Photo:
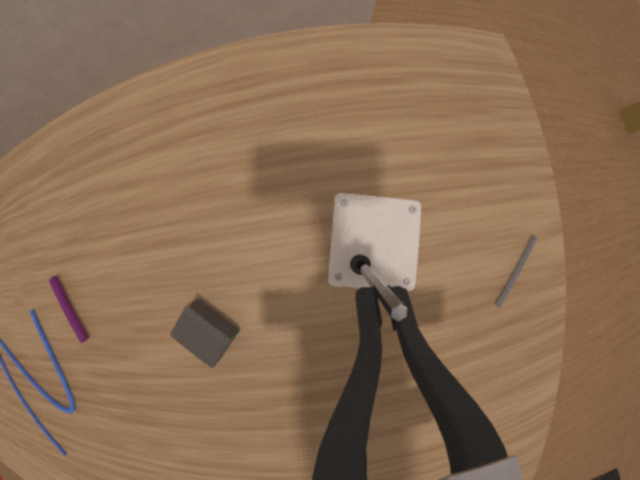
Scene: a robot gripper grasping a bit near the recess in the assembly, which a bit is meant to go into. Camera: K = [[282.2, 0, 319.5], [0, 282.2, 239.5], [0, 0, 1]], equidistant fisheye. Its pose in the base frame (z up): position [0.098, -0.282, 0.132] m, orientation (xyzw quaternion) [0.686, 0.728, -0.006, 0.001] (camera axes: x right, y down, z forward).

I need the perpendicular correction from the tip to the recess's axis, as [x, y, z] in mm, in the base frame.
[0.0, 1.6, 0.0]
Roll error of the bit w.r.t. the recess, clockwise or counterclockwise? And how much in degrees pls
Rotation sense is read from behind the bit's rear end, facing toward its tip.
Counterclockwise, 5°
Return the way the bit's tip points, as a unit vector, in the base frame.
[-0.10, -0.02, -0.99]
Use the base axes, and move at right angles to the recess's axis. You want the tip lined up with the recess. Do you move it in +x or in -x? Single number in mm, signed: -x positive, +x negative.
0.0
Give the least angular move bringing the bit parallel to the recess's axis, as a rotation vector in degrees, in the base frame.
[1, -6, 0]
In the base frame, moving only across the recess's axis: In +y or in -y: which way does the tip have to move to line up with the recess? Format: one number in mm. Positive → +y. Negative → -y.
1.6
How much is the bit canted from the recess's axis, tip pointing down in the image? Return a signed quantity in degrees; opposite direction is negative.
-6
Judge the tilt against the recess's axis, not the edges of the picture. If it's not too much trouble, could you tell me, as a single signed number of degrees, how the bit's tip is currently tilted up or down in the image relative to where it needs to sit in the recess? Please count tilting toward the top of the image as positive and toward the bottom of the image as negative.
+6°
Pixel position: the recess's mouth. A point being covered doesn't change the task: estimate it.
[361, 265]
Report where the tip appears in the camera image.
[365, 269]
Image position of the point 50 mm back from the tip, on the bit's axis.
[393, 305]
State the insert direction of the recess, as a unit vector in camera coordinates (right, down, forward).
[0.01, 0.01, 1.00]
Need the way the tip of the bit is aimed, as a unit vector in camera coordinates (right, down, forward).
[0.00, -0.10, 1.00]
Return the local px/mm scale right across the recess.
1.8
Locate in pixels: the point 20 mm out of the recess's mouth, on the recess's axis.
[366, 268]
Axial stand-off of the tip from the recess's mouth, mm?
Unclear from nearly end-on: probably 19 to 35 mm. A look from the side would help.
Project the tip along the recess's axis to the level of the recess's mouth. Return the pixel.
[358, 264]
